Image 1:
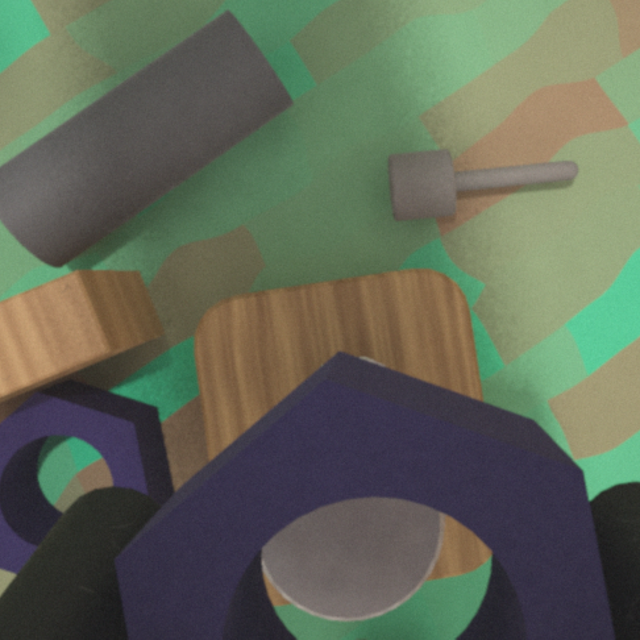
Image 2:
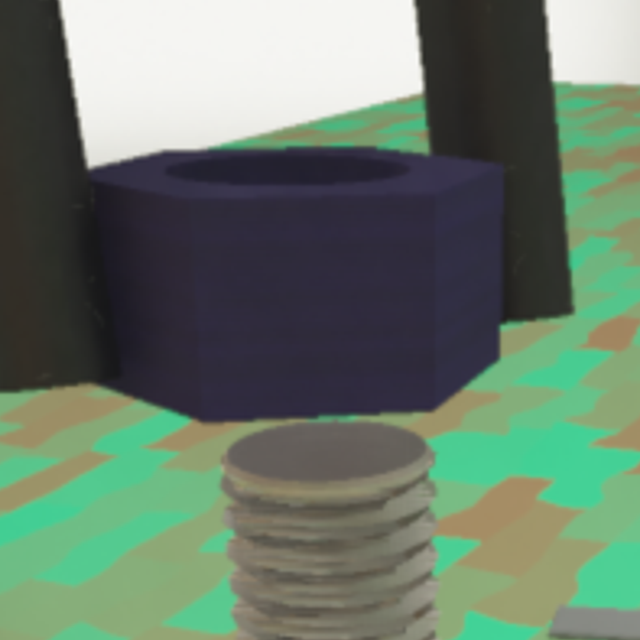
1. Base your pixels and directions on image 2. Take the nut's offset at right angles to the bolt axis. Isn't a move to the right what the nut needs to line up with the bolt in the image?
Yes

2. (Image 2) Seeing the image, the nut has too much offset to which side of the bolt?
The left

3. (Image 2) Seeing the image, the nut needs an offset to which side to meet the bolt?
The right

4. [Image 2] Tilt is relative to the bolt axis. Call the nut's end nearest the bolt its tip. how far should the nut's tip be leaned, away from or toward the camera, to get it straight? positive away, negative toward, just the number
+2°

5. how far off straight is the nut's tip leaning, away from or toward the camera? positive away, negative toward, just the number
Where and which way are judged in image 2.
-2°

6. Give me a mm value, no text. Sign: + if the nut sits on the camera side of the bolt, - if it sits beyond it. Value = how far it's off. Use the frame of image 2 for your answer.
1.2

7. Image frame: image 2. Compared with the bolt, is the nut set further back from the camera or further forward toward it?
Further forward

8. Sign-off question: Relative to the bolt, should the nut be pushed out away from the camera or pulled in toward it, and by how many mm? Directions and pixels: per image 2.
Out away from the camera, 1.2 mm
